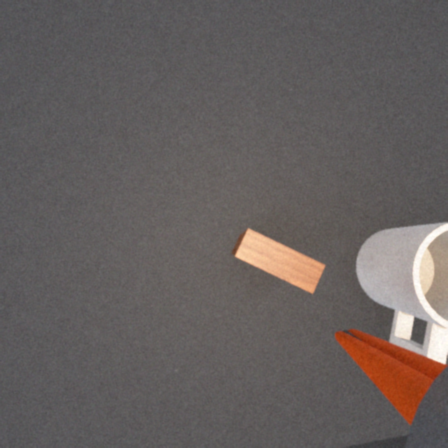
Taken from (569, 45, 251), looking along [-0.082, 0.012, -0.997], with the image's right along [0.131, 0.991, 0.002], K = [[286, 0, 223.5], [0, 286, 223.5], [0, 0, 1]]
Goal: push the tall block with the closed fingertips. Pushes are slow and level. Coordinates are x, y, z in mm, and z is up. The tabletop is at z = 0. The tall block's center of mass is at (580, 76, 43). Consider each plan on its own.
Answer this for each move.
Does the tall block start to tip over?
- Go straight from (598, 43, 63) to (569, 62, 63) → Yes.
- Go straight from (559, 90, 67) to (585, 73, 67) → Yes.
